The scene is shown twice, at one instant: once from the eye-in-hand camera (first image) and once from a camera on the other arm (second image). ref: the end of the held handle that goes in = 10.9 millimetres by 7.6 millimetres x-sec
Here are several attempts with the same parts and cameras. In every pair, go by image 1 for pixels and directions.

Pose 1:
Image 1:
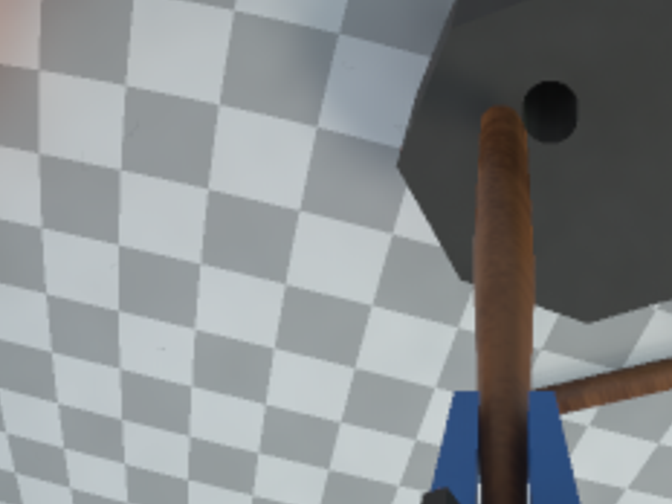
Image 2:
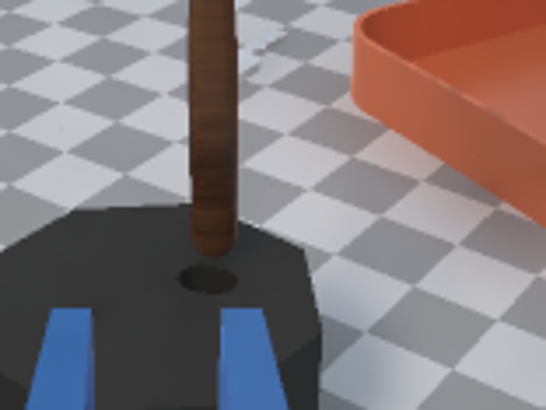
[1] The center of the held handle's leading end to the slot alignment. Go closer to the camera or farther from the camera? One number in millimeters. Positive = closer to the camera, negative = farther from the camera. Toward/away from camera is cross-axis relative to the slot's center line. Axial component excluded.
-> +1

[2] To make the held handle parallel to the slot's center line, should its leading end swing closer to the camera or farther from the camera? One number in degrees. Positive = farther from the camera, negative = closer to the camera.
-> -1

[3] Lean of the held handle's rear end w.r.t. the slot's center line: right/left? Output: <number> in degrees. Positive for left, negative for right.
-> -1

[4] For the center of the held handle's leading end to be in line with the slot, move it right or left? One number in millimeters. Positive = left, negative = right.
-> -9

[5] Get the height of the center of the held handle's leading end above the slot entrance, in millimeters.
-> 2

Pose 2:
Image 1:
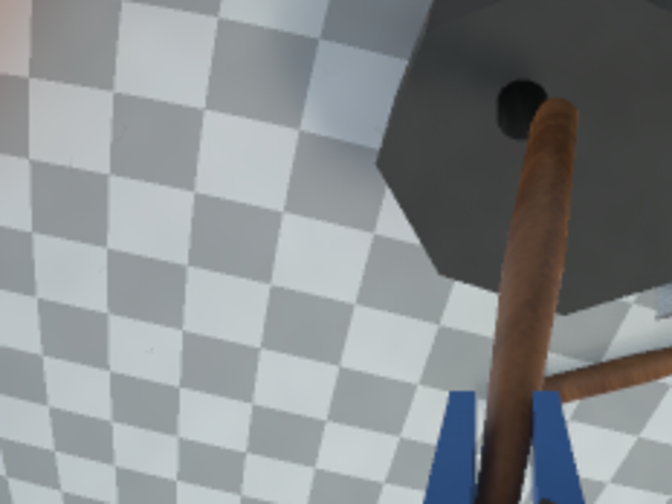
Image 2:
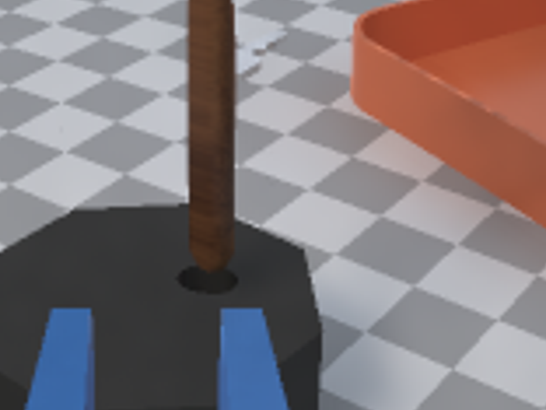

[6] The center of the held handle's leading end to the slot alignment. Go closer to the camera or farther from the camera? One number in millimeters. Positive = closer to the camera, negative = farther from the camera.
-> -2

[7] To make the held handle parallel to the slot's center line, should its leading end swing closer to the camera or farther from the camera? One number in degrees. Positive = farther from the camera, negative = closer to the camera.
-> +1

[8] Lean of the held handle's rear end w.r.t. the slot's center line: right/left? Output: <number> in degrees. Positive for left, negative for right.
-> +7

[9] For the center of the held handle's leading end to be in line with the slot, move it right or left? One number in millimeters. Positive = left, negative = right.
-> +6

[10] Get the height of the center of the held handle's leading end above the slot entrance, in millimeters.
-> 8

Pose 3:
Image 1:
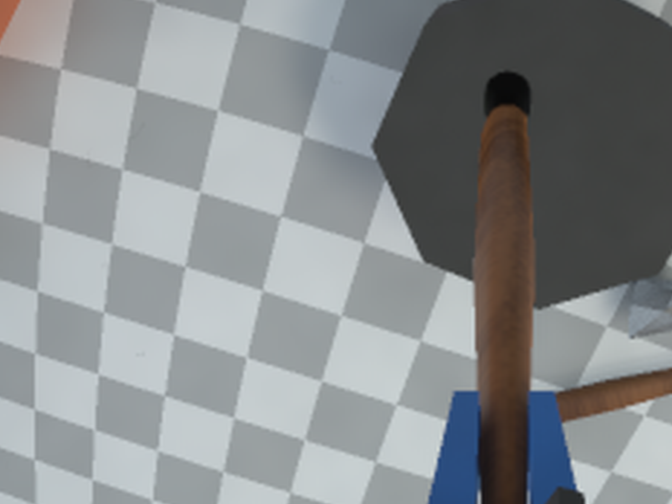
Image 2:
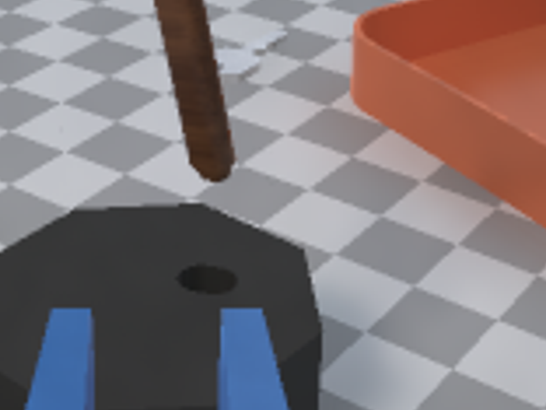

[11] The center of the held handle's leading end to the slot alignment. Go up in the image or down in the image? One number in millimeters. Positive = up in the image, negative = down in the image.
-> -2

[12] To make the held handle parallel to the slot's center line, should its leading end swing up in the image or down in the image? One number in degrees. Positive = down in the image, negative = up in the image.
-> +10

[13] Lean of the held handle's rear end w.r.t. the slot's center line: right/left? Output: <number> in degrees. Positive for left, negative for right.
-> -1

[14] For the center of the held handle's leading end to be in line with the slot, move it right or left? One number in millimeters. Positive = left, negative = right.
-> 0

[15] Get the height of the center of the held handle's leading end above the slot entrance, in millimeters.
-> 27

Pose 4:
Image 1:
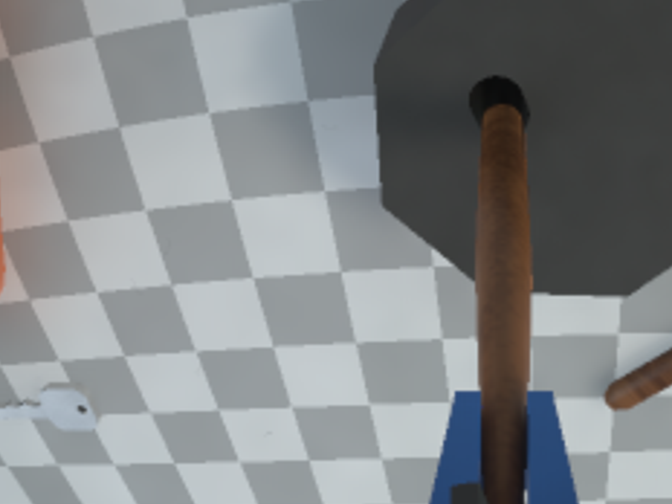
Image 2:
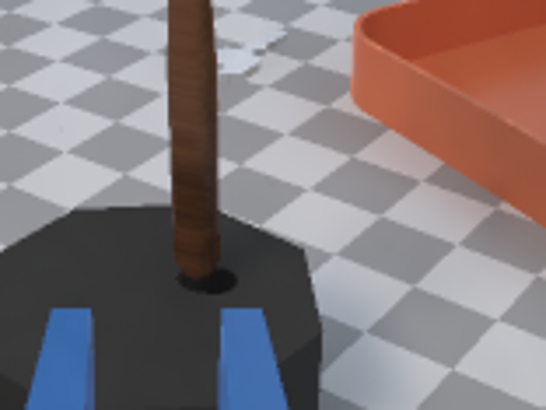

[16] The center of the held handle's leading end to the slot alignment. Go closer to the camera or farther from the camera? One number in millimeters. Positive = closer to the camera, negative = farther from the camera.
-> +2

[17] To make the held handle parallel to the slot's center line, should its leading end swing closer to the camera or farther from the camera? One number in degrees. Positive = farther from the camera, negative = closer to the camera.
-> 0

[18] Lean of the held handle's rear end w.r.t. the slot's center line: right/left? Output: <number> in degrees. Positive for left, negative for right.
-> 0

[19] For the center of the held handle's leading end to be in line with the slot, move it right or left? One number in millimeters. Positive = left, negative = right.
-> +1

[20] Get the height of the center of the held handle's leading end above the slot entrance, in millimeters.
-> 1
